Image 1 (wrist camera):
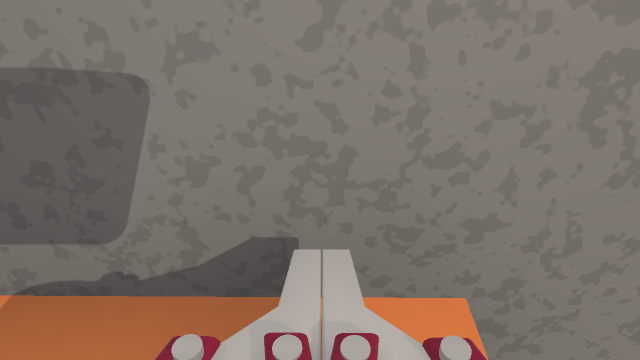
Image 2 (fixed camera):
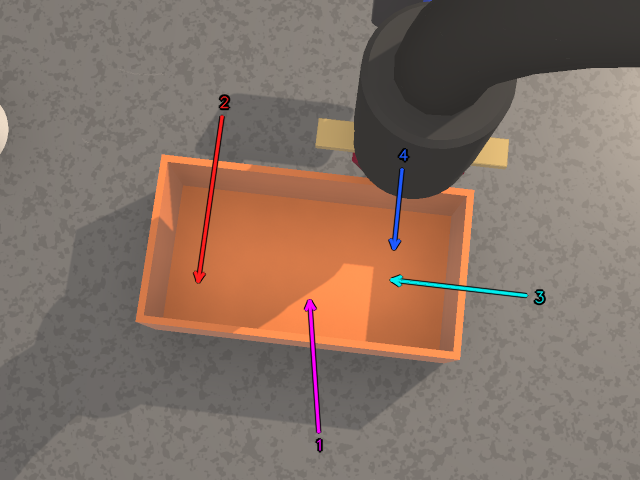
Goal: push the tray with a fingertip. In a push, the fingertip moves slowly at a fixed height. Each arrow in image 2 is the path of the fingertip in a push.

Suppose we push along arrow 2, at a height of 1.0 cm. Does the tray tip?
No
